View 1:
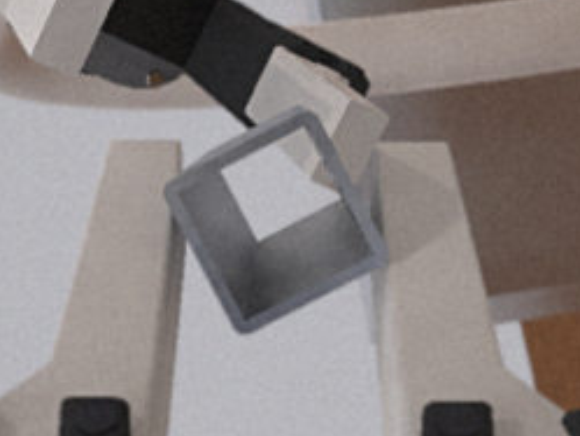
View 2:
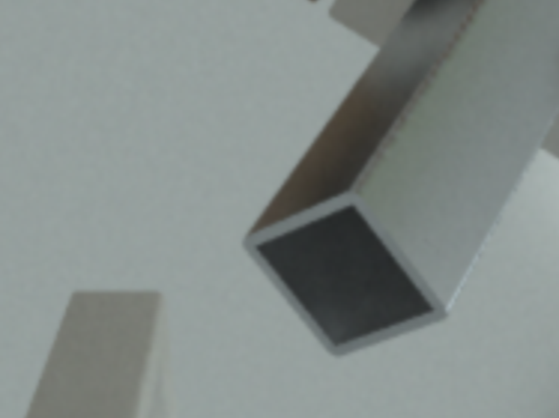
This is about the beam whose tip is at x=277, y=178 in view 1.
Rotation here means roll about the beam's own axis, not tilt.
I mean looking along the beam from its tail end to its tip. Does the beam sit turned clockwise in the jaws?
no

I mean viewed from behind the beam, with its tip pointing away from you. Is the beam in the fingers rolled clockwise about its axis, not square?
no
